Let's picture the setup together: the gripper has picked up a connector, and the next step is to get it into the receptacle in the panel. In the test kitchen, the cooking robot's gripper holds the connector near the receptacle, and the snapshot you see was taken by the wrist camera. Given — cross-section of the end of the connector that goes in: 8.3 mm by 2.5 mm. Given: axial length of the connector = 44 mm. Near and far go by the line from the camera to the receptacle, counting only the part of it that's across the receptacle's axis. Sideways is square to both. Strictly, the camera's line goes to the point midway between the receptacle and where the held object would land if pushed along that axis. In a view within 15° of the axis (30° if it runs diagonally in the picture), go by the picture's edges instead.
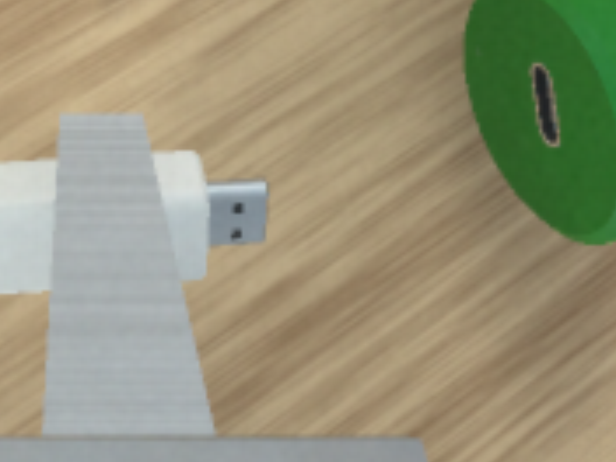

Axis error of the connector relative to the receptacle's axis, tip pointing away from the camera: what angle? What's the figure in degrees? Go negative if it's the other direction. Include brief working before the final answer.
If it were straight, the connector would be seen about 70° from end-on
It's seen about 78° from end-on
Its back end leans 78 - 70 = 8° away from the camera, so its tip points toward the camera
Answer: -8
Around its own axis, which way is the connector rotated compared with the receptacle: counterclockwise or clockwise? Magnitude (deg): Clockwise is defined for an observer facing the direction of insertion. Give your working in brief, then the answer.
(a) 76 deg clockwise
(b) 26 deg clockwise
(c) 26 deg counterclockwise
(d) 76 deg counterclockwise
Across its tip, its midline runs from [262, 200] to [267, 219]
Matched to the receptacle, that would run from [262, 205] to [267, 214]
So it's rolled about 26° clockwise
Answer: b
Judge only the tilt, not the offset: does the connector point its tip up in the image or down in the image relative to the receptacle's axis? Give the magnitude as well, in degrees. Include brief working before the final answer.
Tip at [264, 209]
20 mm back along its center line: [82, 222]
If it were straight, that would be at [90, 251]
The difference has a component of 30.5 px up in the image
At about 10.52 px/mm, that's 30.5 / 10.52 = 2.9 mm
Its back end leans asin(2.9 / 20) = 8° that way, so its tip points down in the image
Answer: 8 deg down
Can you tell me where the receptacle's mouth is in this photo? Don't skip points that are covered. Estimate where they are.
[545, 104]
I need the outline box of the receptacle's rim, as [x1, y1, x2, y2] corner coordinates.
[533, 66, 557, 143]
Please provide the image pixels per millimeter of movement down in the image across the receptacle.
9.5
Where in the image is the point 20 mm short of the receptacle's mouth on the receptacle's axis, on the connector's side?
[395, 139]
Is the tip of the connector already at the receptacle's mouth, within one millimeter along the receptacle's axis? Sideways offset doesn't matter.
No
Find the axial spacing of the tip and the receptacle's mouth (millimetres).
36.9
